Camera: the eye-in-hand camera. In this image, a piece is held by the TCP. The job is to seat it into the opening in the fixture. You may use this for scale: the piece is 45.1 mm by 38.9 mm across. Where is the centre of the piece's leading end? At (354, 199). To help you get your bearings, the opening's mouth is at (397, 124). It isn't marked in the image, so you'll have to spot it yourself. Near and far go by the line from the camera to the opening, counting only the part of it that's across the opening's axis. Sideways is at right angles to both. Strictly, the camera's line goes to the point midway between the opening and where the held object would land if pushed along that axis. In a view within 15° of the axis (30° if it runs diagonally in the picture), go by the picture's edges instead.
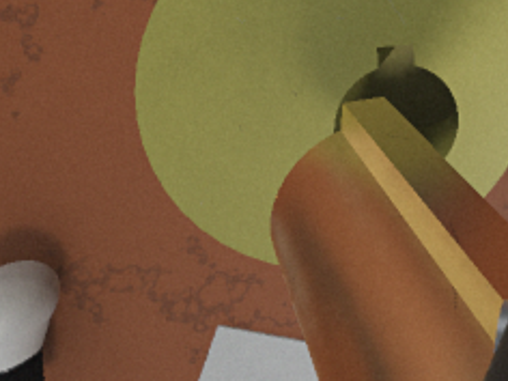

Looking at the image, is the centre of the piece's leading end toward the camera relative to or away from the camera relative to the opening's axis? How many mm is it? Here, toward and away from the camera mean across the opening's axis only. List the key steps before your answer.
Leading end at (354, 199), opening at (397, 124)
Gap along the axis ≈ 51.5 mm
Pushed straight in, it lands at (393, 127)
Its miss has a component of 5.0 px away from the camera
Scale that way ≈ 3.1 px/mm
Offset = 5.0 / 3.1 = 1.6 mm
Answer: Away, 1.6 mm
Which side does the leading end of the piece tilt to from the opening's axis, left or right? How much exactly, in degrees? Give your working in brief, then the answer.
Leading end at (354, 199)
50 mm back along its center line: (424, 311)
If it were straight, that would be at (284, 330)
The difference has a component of 119.0 px right
At about 5.31 px/mm, that's 119.0 / 5.31 = 22.4 mm
Its back end leans asin(22.4 / 50) = 27° that way, so its leading end points left
Answer: Left, 27°
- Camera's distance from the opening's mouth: 24.2 cm
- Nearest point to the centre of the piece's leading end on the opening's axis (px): (360, 194)
